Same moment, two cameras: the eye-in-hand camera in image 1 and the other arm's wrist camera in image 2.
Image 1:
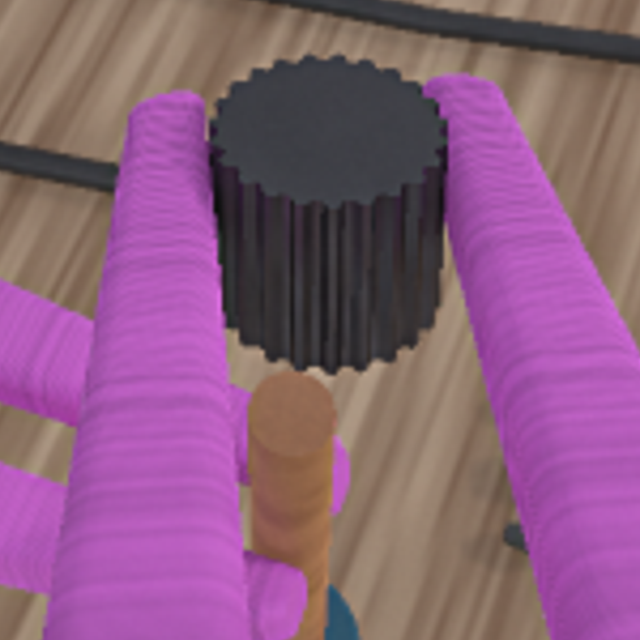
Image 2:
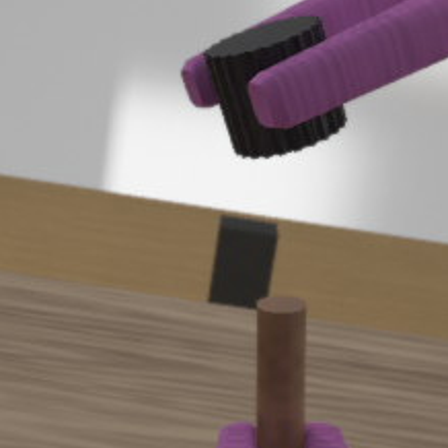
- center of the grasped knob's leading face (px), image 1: [326, 288]
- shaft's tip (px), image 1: [291, 412]
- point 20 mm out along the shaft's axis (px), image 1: [294, 288]
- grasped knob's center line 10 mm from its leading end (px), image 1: [327, 178]
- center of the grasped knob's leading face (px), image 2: [290, 135]
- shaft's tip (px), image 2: [281, 304]
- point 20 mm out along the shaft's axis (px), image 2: [282, 167]
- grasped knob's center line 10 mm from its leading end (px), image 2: [270, 67]
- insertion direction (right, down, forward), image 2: [0.01, 0.97, 0.25]
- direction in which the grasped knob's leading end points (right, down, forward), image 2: [0.30, 0.89, 0.35]
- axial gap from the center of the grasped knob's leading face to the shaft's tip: 23.9 mm
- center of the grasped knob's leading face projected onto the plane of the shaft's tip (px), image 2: [288, 297]
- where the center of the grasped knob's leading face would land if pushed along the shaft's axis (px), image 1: [319, 439]
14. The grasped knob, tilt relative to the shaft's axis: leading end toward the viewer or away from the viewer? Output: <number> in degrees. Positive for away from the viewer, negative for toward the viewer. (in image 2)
8
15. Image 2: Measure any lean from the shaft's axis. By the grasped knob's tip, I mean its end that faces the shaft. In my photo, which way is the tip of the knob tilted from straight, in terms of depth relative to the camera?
Away from the camera
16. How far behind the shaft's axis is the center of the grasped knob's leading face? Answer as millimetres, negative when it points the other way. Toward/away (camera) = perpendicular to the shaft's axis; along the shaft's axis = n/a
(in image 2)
2.9
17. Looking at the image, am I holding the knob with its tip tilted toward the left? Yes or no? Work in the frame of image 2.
No
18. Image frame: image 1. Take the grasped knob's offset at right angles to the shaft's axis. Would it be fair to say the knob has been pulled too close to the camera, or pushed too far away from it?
pulled
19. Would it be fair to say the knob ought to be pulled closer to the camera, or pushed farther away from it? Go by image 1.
pushed
